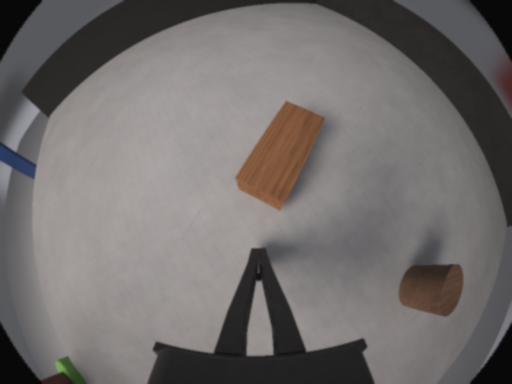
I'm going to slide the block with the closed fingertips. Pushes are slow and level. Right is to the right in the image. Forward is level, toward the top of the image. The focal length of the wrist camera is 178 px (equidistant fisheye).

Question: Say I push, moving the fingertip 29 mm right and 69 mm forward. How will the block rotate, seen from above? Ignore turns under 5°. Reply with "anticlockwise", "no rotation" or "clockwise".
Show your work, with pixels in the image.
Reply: The push goes from [258, 257] to [291, 176].
In the image, it goes mostly up.
The center of mass is at [284, 151]. Projected to the push's height, it's at [282, 156].
The push's line passes right of the center of mass.
Pushing up, right of the center of mass, turns it counterclockwise.
Answer: anticlockwise

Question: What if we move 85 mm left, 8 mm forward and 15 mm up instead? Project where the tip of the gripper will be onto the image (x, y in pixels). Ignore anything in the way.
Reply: [153, 241]

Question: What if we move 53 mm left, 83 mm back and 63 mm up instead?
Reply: [167, 382]
